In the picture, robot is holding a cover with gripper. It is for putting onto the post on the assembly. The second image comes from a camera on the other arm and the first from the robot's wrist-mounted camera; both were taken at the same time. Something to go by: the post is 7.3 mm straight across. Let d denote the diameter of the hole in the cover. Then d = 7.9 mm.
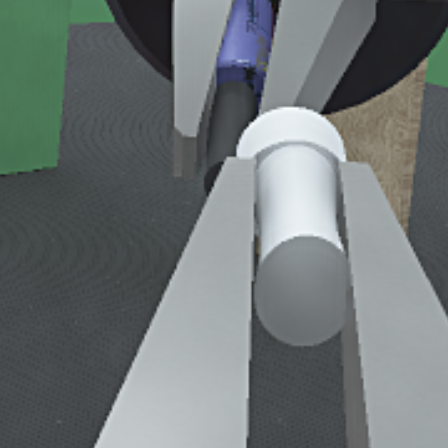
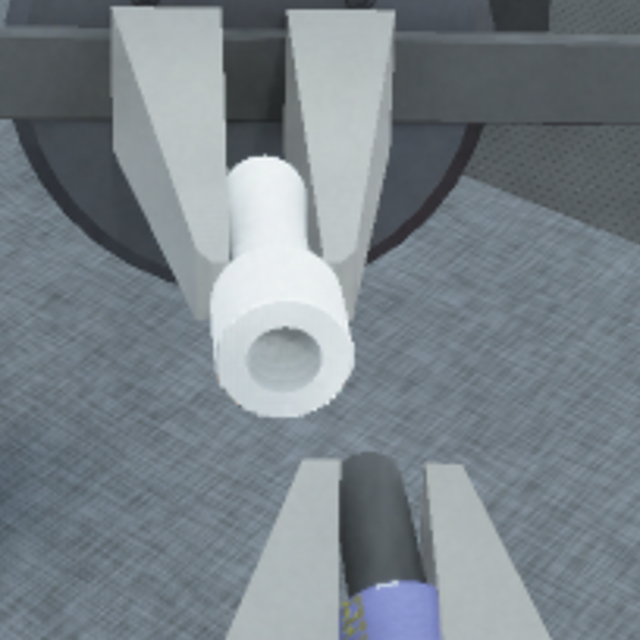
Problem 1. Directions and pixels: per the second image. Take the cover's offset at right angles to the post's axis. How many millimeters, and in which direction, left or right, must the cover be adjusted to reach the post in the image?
6 mm, right
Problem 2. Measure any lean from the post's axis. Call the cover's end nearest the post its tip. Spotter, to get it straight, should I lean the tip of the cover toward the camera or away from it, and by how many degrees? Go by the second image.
Toward the camera, 5°
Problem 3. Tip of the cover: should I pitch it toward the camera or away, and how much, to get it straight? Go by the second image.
Toward, 5°
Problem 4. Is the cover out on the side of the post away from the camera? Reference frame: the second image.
No
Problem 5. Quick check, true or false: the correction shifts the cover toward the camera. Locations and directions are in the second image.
False
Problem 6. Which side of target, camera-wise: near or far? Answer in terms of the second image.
Near.
